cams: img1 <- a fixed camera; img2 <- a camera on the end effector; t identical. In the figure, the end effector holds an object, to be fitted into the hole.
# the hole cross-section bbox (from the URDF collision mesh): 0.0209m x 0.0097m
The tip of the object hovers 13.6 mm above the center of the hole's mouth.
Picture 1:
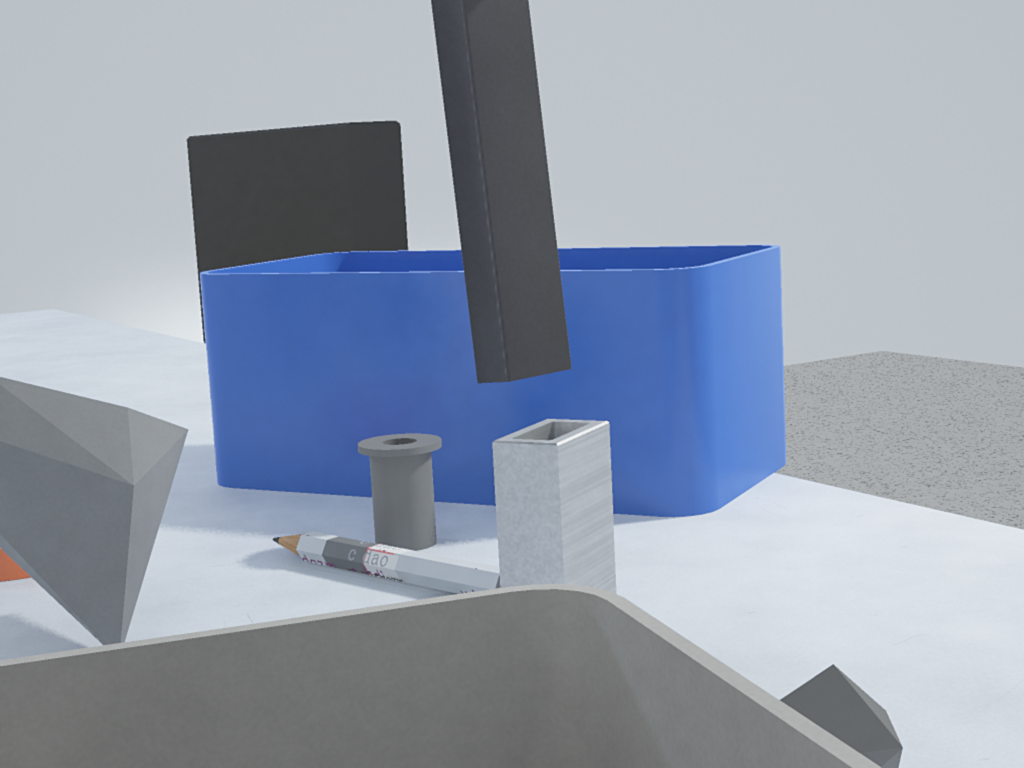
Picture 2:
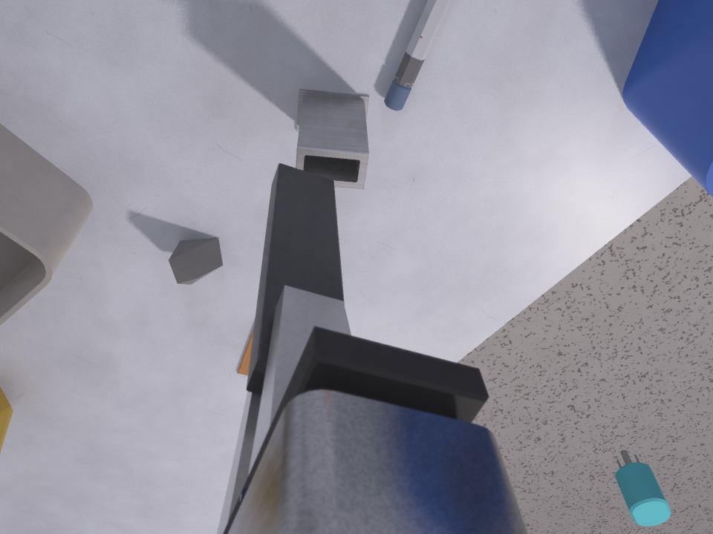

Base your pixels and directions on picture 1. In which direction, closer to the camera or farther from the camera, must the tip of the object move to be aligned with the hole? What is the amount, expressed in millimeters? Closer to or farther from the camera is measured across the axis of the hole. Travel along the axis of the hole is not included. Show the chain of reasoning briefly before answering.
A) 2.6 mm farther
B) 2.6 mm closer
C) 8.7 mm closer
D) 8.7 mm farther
Picture 1: tip at [525, 376], hole at [552, 430]
Picture 2: tip at [302, 183], hole at [331, 169]
Let g be the gap along the axis, d the offset away from picture 1's camera, and s the offset to the right in picture 1
s ≈ -5.2 mm
In picture 1 it looks 11.8 mm out along the axis: 0.98 g + 0.18 d = 11.8
In picture 2 it looks -10.0 mm across the axis (right is positive): 0.92 d + 0.38 s = -10.0
Solving: g = 13.6 mm, d = -8.7 mm
Final answer: D
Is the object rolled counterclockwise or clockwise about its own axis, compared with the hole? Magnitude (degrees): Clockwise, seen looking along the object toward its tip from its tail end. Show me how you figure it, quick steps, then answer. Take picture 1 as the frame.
Across its tip, its midline runs from [509, 376] to [541, 375]
Matched to the hole, that would run from [505, 377] to [544, 374]
So it's rolled about 15° clockwise
Final answer: 15° clockwise
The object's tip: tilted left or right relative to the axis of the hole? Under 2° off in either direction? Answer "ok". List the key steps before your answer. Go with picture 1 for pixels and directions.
Tip at [525, 376]
50 mm back along its center line: [496, 139]
If it were straight, that would be at [512, 137]
The difference has a component of 16.3 px left
At about 4.8 px/mm, that's 16.3 / 4.8 = 3.4 mm
Its tail end leans asin(3.4 / 50) = 4° that way, so its tip points right
Final answer: Right
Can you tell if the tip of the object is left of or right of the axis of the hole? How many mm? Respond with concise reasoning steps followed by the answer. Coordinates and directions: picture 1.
Tip at [525, 376], hole at [552, 430]
Gap along the axis ≈ 13.6 mm
Pushed straight in, it lands at [528, 439]
Its miss has a component of 24.0 px left
Scale that way ≈ 4.63 px/mm
Offset = 24.0 / 4.63 = 5.2 mm
Final answer: 5.2 mm left
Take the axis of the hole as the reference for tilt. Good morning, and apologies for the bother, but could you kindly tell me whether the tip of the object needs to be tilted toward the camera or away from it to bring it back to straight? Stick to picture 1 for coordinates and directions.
Away
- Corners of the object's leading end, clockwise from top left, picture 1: [475, 383], [540, 370], [573, 368], [508, 381]
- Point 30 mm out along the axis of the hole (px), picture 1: [545, 293]
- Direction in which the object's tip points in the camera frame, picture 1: [0.12, 0.99, 0.08]
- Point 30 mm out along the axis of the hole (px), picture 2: [330, 212]
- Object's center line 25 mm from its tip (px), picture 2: [302, 216]
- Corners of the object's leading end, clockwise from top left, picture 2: [278, 162], [334, 180], [325, 203], [271, 185]
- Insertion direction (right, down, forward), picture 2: [-0.02, -0.62, 0.79]
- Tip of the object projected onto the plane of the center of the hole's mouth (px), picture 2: [304, 164]
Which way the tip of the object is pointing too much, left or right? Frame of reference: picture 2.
It points too much to the left.
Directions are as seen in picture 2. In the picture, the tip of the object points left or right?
left
